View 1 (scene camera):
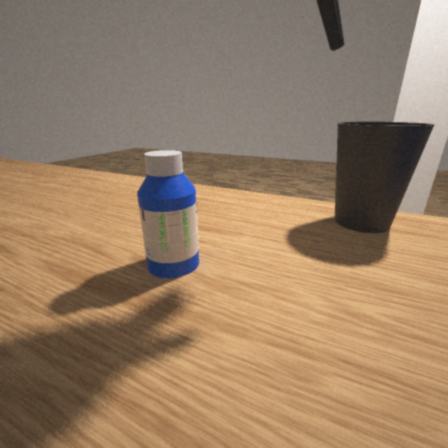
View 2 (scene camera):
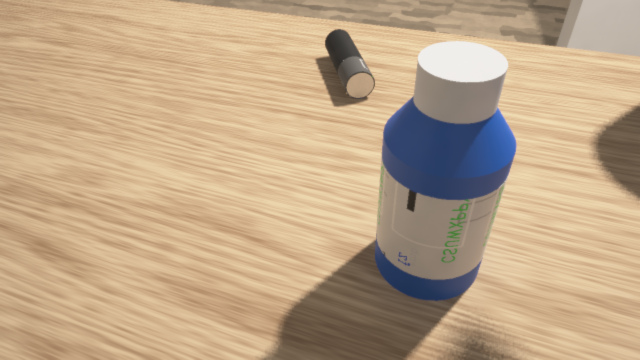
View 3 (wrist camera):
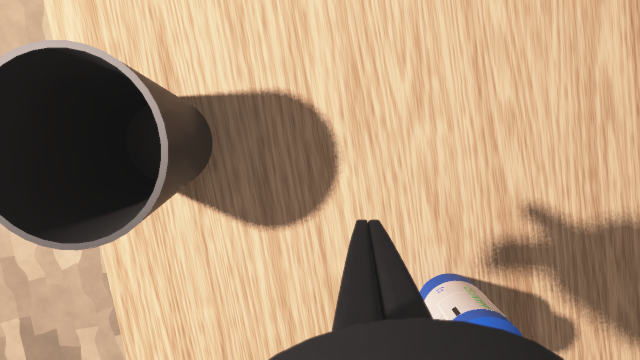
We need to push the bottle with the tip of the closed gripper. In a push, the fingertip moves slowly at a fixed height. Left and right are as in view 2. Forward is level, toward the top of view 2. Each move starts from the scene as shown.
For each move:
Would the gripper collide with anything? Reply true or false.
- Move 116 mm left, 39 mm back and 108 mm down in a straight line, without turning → true
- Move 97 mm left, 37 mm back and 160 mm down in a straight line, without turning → true
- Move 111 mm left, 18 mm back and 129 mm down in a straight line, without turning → true
